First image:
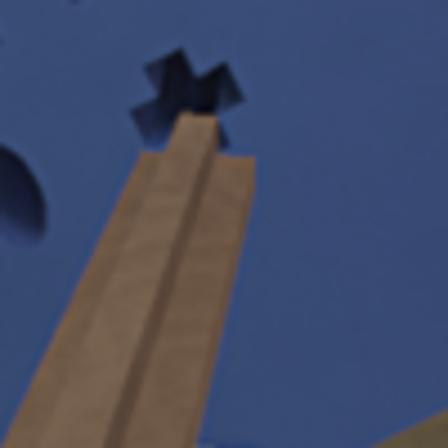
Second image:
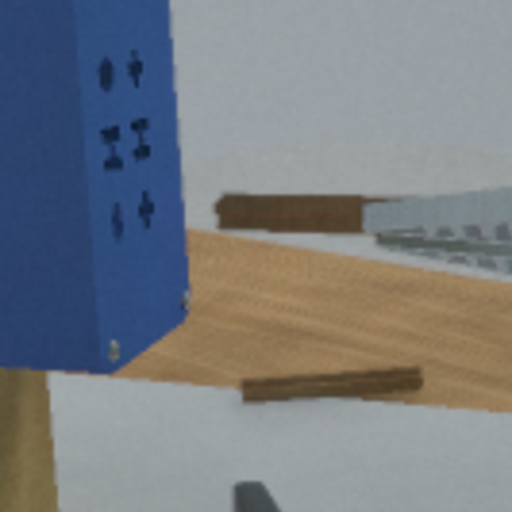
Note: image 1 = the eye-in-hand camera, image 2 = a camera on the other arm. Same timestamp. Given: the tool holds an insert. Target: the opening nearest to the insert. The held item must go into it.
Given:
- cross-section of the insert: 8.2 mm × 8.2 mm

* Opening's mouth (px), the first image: (187, 105)
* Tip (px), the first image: (198, 172)
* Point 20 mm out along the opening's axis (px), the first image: (171, 183)
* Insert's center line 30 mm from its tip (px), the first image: (124, 382)
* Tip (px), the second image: (220, 212)
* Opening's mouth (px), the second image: (145, 210)
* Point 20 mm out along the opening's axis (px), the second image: (226, 210)
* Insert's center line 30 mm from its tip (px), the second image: (346, 215)
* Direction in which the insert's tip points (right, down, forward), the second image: [-0.85, 0.02, 0.52]
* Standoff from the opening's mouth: 18.0 mm
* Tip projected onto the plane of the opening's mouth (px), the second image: (148, 211)
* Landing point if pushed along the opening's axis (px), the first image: (208, 103)
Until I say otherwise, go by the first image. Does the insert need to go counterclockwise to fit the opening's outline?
Yes
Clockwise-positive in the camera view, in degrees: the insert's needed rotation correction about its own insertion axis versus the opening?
-28°
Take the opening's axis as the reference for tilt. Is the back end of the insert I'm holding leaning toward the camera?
No.
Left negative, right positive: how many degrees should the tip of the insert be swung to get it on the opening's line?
-4°
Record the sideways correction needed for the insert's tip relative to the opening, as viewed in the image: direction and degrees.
Left, 4°
